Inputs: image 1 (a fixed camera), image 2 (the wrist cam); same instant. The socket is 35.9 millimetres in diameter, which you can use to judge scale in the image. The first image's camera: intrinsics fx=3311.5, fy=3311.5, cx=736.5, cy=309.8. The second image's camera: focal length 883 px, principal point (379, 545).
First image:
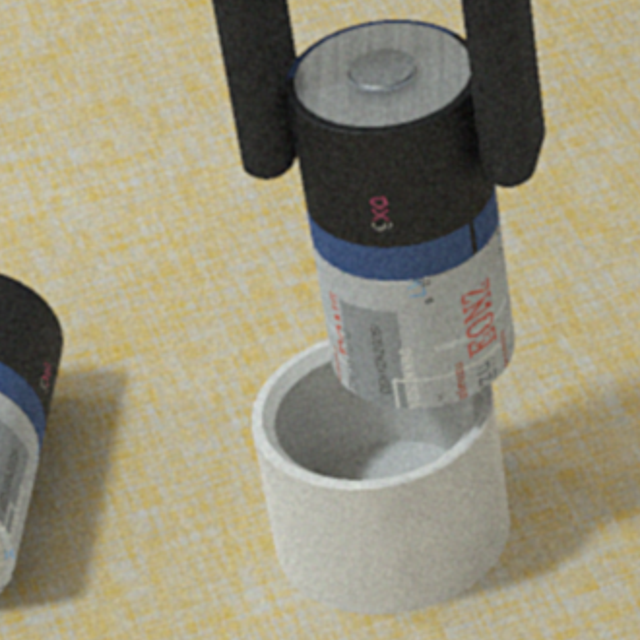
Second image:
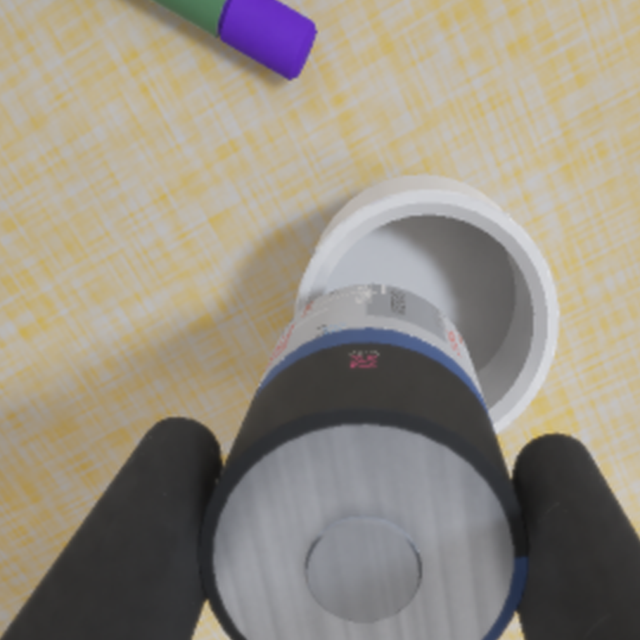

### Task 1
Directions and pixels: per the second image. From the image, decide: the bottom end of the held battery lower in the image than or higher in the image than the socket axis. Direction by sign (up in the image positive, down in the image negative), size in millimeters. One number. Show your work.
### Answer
Tip at (370, 388), socket at (426, 332)
Gap along the axis ≈ 6.9 mm
Pushed straight in, it lands at (371, 376)
Its miss has a component of 44.4 px down in the image
Scale that way ≈ 5.97 px/mm
Offset = 44.4 / 5.97 = 7.4 mm
So: -7.4
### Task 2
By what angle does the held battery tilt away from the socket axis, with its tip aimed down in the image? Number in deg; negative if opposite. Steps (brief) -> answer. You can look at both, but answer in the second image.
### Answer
Tip at (370, 388)
50 mm back along its center line: (365, 520)
If it were straight, that would be at (365, 520)
The difference has a component of 0.0 px up in the image
At about 8.21 px/mm, that's 0.0 / 8.21 = 0.0 mm
Its tail end leans asin(0.0 / 50) = 0° that way
So: 0
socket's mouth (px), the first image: (372, 405)
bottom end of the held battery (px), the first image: (424, 349)
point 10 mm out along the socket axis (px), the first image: (365, 363)
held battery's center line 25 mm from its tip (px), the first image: (407, 241)
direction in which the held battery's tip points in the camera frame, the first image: [0.05, 0.77, 0.64]
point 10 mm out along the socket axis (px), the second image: (429, 347)
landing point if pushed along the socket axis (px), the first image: (428, 378)
